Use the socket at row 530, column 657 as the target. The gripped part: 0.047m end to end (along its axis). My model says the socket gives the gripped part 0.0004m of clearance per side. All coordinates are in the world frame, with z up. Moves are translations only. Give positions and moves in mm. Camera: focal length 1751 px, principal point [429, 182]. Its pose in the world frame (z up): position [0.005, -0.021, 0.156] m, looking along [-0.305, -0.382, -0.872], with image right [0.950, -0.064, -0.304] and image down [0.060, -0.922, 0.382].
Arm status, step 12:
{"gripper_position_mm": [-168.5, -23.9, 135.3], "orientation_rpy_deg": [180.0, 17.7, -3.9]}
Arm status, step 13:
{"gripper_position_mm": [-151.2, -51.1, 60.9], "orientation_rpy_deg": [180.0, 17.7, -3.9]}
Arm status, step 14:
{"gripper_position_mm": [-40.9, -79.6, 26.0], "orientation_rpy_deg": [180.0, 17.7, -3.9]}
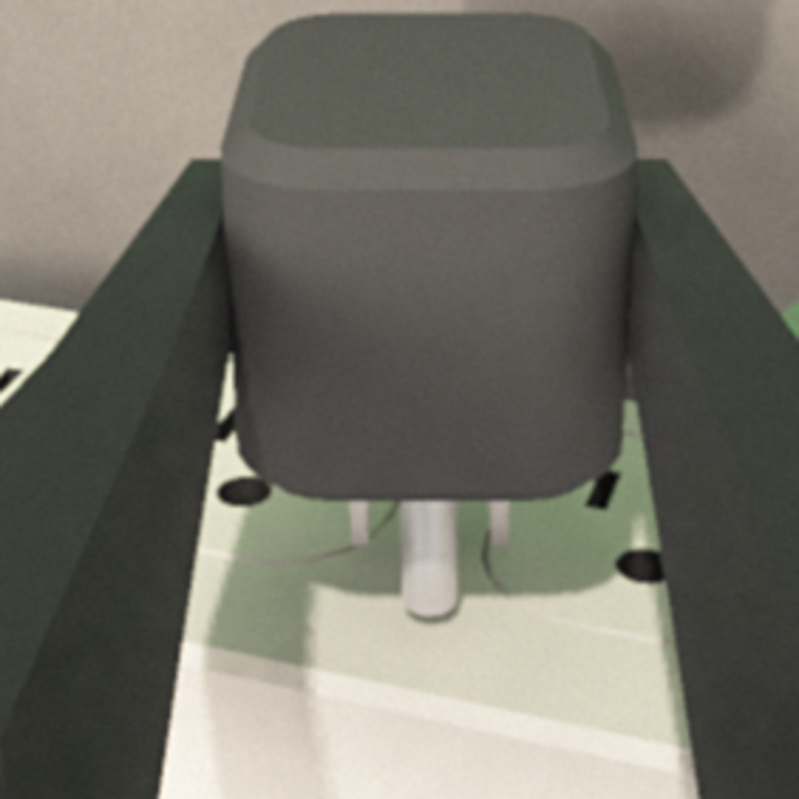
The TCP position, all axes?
[-40.9, -79.6, 26.0]
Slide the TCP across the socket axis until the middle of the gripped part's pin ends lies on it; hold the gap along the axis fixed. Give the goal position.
[-22.8, -80.8, 12.6]
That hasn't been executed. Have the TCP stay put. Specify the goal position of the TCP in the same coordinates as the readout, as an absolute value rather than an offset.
[-40.9, -79.6, 26.0]
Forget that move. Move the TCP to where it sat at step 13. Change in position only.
[-110.3, 28.5, 34.9]
